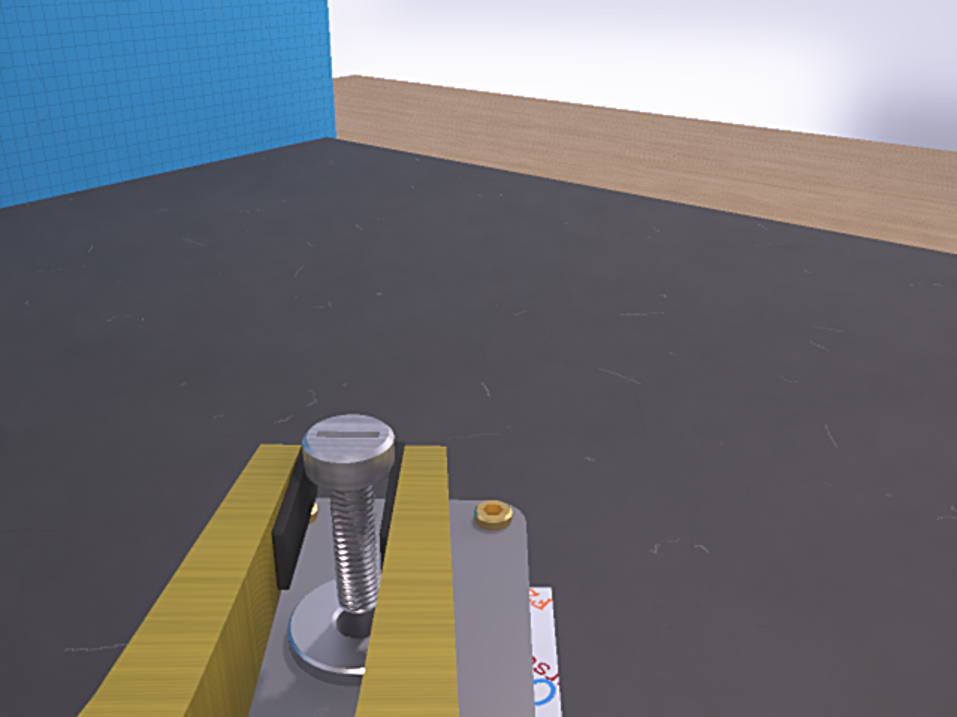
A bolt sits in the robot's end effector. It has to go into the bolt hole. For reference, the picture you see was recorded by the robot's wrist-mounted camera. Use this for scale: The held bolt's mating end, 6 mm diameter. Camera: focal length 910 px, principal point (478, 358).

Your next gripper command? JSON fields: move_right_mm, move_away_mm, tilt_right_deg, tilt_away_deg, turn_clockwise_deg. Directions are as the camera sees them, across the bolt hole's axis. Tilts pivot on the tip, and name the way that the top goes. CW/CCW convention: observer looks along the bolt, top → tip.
{"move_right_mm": 0.1, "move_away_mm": -0.3, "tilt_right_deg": 0, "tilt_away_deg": 0, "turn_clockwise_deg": 0}

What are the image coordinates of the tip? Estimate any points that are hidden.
(359, 599)

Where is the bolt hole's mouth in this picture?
(361, 618)

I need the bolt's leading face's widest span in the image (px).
42

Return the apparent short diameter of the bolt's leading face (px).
28

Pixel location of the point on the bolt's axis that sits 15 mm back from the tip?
(353, 509)

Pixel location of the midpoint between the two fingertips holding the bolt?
(356, 466)

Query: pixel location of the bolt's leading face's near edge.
(360, 614)

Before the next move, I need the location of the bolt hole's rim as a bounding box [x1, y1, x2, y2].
[335, 601, 386, 635]

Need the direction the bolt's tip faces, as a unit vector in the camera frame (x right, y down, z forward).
[0.00, 0.90, 0.43]

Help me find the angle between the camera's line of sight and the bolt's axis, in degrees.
50

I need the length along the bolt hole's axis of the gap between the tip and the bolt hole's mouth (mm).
2.9

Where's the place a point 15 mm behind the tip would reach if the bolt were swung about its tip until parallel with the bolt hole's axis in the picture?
(353, 509)

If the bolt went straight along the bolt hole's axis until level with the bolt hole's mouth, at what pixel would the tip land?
(360, 616)

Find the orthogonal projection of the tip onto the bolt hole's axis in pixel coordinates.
(360, 601)
